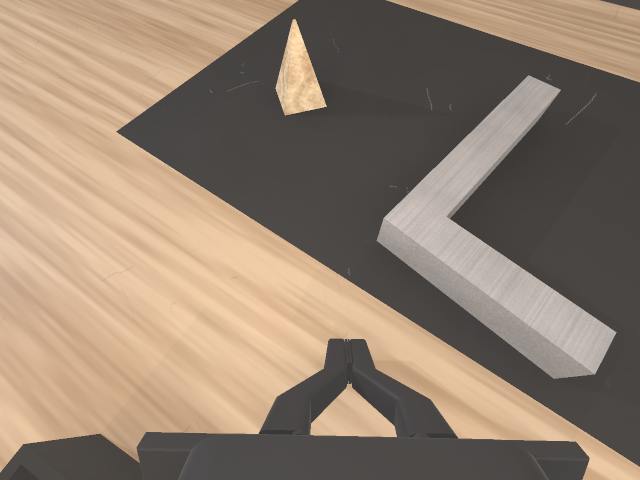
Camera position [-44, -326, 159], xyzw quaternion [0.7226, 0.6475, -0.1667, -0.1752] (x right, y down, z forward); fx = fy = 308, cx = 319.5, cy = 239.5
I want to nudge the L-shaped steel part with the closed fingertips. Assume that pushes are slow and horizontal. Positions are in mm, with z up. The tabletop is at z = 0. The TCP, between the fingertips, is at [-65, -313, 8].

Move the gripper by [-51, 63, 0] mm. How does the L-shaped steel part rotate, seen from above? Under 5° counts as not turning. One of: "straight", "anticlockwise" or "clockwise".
straight
